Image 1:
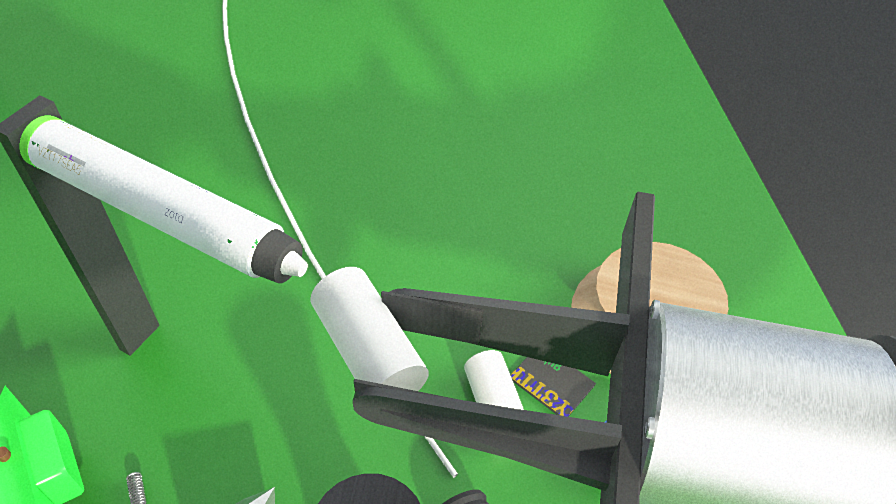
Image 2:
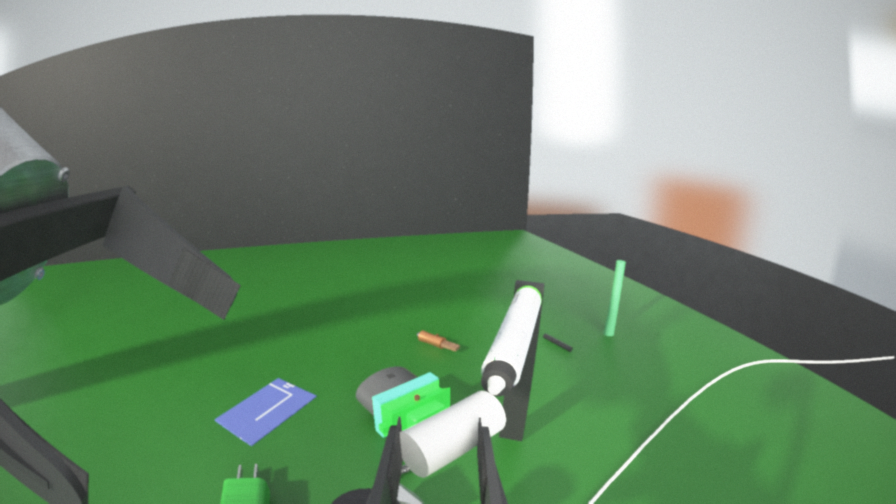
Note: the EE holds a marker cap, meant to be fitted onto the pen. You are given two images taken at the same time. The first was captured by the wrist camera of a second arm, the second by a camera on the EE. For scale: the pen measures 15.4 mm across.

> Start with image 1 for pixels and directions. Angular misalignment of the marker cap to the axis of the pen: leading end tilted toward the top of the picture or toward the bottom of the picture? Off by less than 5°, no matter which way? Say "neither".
Up

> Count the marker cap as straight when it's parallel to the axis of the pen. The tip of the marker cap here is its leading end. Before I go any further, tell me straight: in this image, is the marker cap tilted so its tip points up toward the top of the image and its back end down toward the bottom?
Yes
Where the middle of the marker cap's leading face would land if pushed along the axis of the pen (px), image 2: (495,394)
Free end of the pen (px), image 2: (493,390)
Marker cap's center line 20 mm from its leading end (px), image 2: (451,433)
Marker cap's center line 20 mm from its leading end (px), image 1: (369,338)

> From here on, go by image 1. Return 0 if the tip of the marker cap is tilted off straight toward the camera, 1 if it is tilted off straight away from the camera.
1

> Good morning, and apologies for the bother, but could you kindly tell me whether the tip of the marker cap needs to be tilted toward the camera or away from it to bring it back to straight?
Toward
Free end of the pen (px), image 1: (302,269)
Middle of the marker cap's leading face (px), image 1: (338,288)
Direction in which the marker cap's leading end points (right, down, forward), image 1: [-0.51, -0.68, 0.53]
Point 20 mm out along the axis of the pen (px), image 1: (358,297)

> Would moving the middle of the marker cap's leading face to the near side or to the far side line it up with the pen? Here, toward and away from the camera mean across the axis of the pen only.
Near side
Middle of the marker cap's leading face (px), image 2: (488,411)
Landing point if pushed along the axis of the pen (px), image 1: (305,272)
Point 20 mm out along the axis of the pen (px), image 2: (482,419)

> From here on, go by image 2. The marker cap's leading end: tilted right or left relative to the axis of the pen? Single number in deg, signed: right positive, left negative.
+29

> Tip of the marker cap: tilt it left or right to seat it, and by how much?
Left by 29°
